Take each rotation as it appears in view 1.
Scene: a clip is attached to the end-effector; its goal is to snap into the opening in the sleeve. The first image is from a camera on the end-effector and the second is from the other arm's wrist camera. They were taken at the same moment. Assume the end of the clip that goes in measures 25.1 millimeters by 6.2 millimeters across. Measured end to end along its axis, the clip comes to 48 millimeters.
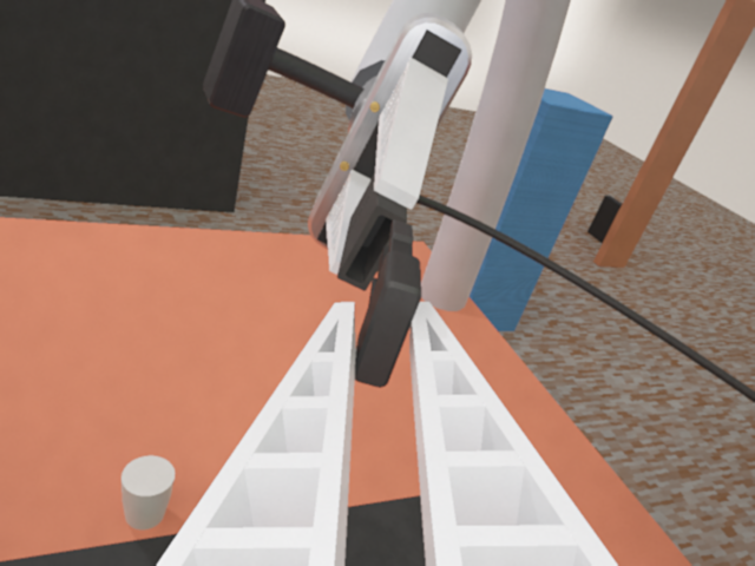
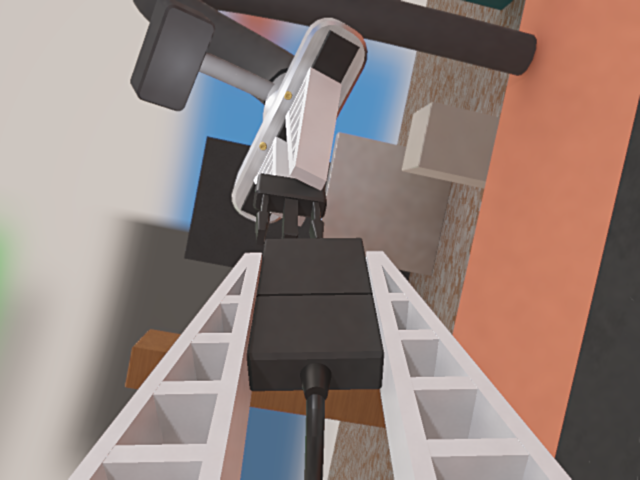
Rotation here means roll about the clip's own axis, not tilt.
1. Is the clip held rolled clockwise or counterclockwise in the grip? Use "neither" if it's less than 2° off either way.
clockwise

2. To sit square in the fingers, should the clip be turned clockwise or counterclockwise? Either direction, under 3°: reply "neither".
counterclockwise
